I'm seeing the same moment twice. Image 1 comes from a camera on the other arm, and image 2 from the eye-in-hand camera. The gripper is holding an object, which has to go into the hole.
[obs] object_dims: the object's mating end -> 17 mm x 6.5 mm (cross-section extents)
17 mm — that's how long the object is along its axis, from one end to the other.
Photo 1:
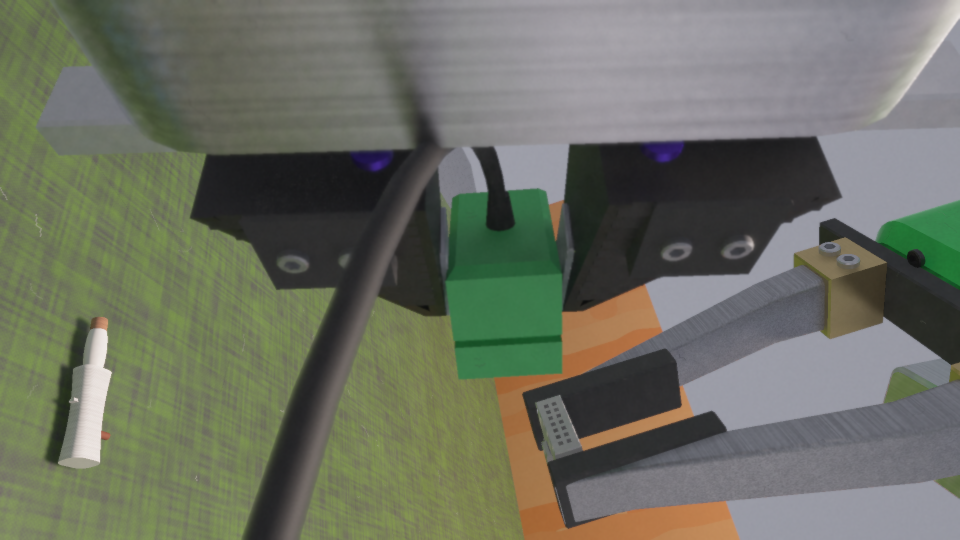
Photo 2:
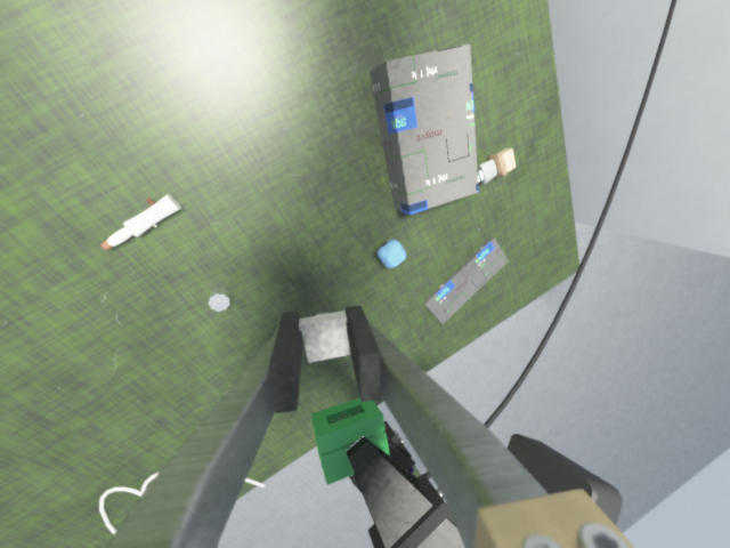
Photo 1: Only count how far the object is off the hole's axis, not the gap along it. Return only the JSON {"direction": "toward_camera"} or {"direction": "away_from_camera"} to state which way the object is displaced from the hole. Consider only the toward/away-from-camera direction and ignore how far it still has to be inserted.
{"direction": "away_from_camera"}
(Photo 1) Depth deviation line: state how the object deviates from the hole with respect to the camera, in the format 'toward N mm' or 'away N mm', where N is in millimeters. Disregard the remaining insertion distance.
away 4.2 mm
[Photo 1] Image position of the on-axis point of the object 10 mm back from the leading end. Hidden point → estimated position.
[563, 449]
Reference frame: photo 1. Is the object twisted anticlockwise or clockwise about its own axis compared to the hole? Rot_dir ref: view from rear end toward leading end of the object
Clockwise
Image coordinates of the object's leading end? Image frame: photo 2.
[329, 354]
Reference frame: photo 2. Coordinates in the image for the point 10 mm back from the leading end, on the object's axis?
[325, 333]
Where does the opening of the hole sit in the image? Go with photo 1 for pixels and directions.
[507, 325]
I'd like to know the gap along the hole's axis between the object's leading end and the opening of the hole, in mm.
33.4 mm
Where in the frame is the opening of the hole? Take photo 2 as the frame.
[345, 414]
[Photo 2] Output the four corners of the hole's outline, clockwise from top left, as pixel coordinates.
[325, 416], [361, 404], [365, 411], [328, 424]
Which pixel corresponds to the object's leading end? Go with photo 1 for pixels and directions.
[557, 422]
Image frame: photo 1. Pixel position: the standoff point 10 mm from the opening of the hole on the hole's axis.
[510, 362]
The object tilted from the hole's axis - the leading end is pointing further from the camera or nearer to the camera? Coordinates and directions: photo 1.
Nearer
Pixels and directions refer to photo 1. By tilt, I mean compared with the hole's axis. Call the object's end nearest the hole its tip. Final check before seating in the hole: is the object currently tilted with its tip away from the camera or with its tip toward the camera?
It is tilted with its tip 2° toward the camera.
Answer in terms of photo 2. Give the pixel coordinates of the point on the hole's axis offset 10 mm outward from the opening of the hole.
[341, 393]
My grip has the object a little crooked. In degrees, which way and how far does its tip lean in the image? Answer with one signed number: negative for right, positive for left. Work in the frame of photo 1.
8°
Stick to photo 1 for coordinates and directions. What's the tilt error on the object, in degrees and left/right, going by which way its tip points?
8° left
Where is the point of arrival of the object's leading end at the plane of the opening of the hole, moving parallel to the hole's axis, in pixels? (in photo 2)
[343, 429]
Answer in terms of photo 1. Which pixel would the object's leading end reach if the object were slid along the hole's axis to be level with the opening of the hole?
[555, 311]
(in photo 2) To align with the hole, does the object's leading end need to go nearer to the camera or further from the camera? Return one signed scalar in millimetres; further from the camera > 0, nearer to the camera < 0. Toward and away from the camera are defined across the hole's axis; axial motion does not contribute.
10.6
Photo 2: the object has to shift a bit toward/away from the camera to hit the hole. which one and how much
away, 10.6 mm
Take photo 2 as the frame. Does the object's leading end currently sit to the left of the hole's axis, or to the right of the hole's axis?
Left
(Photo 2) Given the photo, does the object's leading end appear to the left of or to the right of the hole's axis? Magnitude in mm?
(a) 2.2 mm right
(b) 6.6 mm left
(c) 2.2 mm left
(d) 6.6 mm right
c
